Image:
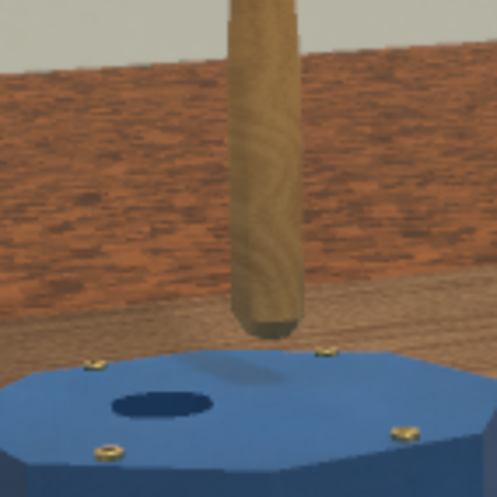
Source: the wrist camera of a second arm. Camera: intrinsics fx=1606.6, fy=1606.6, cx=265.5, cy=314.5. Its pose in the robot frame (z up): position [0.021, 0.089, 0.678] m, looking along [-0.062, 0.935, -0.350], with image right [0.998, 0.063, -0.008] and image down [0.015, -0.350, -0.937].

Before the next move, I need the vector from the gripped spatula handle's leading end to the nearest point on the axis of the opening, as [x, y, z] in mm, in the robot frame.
[-18.6, -16.3, 2.5]

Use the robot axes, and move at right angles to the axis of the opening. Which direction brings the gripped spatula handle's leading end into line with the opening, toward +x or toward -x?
-x

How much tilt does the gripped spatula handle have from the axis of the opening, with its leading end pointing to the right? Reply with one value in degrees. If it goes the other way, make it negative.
-1

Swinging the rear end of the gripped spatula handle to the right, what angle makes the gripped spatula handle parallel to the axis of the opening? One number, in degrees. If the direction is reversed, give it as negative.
-1

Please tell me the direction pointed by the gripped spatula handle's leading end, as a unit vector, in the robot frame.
[0.02, -0.15, -0.99]

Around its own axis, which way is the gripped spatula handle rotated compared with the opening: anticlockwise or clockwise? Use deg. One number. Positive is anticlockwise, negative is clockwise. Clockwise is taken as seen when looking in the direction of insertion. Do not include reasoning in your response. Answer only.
19

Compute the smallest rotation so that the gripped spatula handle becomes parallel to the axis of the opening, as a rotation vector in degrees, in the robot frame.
[-2, -1, 0]

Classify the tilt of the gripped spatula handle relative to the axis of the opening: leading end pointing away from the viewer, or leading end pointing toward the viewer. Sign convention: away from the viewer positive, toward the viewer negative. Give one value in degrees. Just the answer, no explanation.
2

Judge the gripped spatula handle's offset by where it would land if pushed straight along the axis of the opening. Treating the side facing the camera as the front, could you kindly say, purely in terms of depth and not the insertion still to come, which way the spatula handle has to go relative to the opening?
Toward the front

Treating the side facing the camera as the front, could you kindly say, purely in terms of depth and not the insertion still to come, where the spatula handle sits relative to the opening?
Behind it

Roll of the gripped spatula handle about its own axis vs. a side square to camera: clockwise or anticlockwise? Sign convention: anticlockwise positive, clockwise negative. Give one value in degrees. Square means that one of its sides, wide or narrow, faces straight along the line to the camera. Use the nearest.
26
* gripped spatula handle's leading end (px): (268, 333)
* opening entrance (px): (161, 404)
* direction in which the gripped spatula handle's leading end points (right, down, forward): [0.02, 0.98, 0.20]
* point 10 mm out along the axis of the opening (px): (159, 350)
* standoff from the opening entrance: 0.0096 m
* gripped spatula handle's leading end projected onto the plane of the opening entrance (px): (269, 383)
